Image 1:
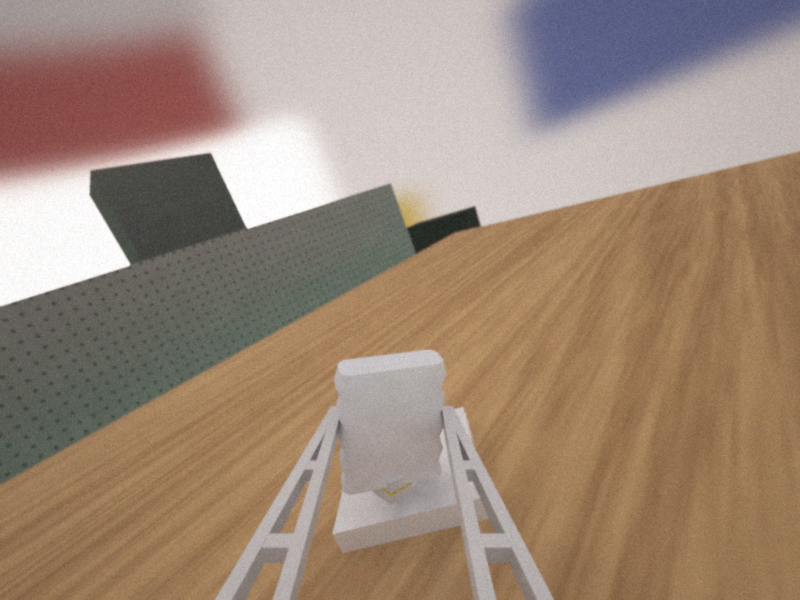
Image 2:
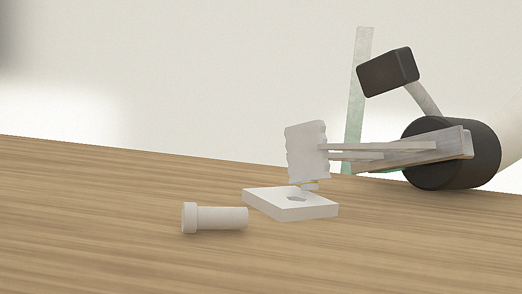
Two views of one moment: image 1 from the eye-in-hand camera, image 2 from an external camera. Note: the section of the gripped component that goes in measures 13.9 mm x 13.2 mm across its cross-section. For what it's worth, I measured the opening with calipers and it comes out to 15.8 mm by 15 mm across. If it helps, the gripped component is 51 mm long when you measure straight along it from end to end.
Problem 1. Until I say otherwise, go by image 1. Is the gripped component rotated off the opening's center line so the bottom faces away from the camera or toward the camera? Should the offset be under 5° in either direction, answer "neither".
Away
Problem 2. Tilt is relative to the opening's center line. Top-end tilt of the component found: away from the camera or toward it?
The top end is tilted 8° toward the camera.
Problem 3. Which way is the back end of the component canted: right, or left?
It's canted right.
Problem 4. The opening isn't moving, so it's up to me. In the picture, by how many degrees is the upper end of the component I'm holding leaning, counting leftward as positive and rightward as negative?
-18°
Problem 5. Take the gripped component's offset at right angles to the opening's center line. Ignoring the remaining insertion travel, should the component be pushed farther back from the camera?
Yes.
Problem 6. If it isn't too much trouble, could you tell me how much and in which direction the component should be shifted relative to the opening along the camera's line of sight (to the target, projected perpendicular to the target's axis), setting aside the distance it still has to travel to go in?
15 mm away from the camera
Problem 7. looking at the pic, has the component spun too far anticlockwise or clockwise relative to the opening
anticlockwise
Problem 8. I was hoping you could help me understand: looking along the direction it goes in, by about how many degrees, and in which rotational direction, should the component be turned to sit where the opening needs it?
17° clockwise
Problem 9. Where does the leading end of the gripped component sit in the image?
(392, 488)
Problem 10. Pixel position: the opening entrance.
(390, 468)
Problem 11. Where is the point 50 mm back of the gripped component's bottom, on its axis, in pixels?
(391, 364)
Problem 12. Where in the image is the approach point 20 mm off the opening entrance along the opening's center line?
(372, 429)
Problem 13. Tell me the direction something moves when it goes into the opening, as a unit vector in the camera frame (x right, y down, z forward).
[0.34, 0.90, 0.26]
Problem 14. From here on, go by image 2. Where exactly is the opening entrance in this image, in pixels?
(296, 198)
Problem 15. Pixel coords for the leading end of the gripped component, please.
(310, 190)
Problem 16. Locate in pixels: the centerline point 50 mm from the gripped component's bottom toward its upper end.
(304, 125)
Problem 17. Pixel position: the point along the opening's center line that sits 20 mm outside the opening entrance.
(299, 171)
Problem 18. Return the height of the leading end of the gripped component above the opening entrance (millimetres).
5 mm
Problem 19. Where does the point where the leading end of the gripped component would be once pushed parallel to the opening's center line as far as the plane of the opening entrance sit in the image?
(310, 195)
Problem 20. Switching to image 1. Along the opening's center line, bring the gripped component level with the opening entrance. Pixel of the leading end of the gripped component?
(396, 497)
